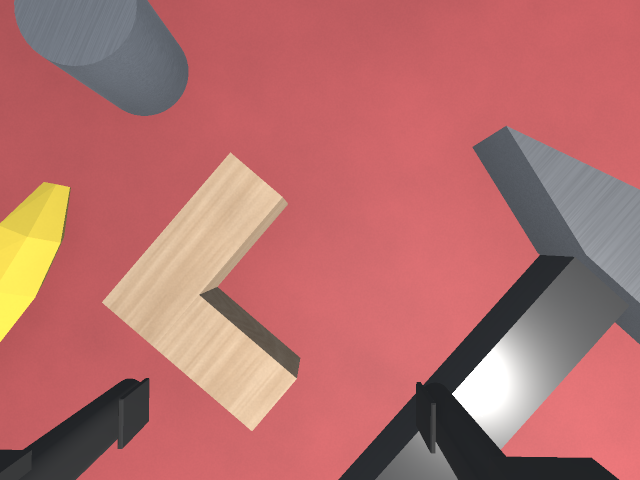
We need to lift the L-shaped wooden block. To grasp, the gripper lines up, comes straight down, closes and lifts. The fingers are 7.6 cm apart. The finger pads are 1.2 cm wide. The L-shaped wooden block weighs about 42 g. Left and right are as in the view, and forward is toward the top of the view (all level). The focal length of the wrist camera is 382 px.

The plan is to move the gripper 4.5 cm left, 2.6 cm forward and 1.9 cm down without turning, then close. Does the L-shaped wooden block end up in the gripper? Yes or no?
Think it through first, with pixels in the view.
Open fingertips: (42, 298) and (268, 301)
Their height above the table: 3.2 cm
Way in: clear.
Between the pads: nothing. They close 0.7 cm short of it.
Answer: No

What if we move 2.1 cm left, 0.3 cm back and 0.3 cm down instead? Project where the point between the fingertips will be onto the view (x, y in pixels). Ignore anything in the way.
(212, 406)

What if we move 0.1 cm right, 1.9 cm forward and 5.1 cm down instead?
(297, 305)
